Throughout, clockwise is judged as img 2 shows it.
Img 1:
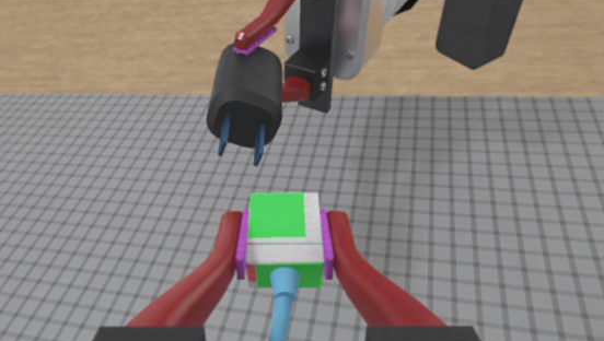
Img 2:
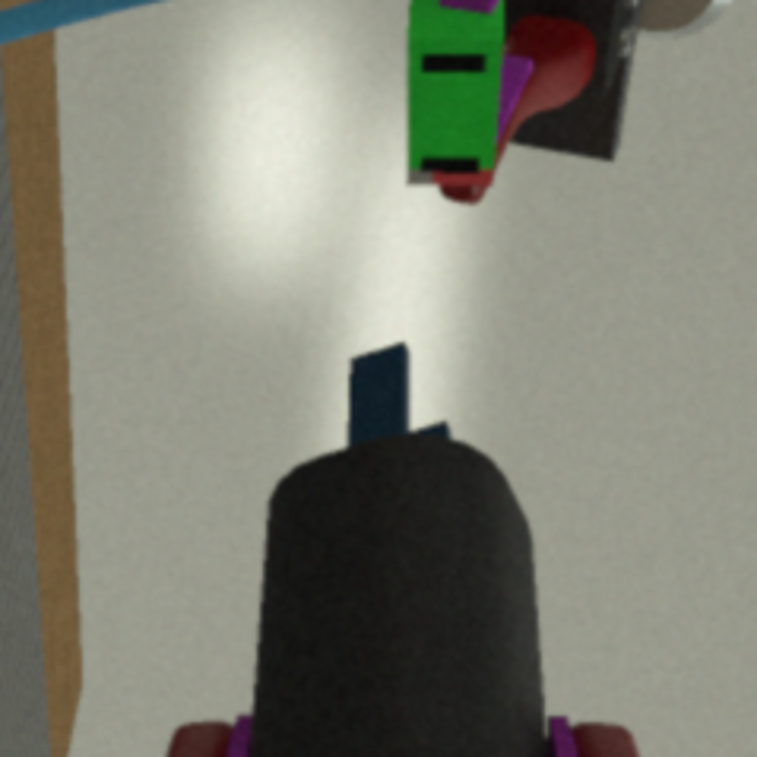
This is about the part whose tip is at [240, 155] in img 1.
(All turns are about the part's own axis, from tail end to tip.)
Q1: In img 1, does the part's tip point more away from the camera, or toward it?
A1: toward
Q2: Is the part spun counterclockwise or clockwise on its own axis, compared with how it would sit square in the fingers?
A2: counterclockwise
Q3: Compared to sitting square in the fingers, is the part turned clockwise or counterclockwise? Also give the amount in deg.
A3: counterclockwise, 22.0°
